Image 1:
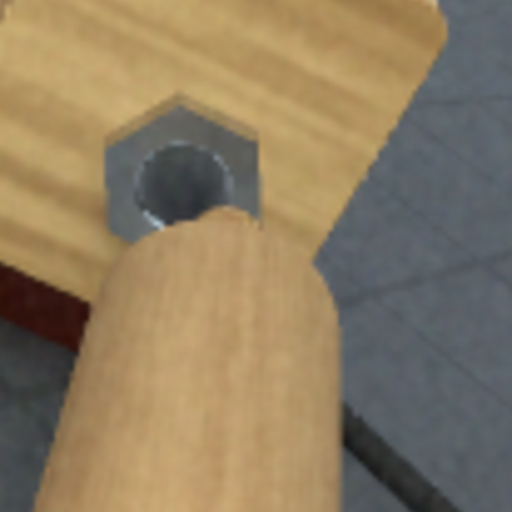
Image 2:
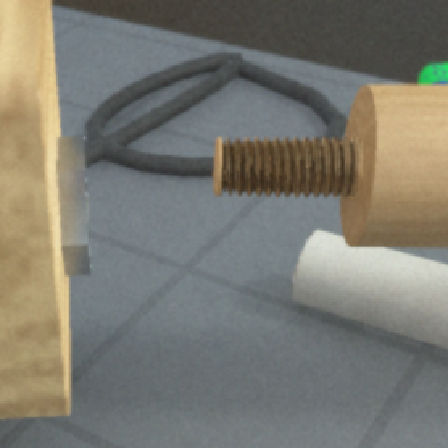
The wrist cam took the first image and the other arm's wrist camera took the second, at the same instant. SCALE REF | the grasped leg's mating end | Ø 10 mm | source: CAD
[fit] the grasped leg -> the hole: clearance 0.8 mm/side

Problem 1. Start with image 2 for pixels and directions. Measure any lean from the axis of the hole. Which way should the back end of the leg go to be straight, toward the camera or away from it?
Away from the camera, by 5°.
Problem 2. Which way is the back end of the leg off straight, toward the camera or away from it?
Toward the camera, by 5°.
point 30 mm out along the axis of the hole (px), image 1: (186, 298)
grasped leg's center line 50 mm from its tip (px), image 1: (195, 468)
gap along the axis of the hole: 21.8 mm
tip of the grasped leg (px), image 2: (215, 167)
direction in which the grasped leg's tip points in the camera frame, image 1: [0.09, -0.37, 0.92]
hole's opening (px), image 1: (182, 188)
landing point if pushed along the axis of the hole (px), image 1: (220, 169)
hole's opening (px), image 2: (87, 206)
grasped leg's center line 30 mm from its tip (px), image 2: (397, 168)
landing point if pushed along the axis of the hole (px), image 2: (85, 173)
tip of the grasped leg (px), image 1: (226, 245)
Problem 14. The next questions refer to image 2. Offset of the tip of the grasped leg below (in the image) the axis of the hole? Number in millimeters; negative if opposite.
-5.4
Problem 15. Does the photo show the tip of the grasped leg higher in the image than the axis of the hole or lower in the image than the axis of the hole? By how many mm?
higher, 5.4 mm
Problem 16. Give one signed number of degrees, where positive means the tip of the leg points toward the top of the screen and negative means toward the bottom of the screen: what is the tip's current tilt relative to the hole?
3
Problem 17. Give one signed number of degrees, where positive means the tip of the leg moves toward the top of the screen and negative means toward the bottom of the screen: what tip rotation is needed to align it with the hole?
-3
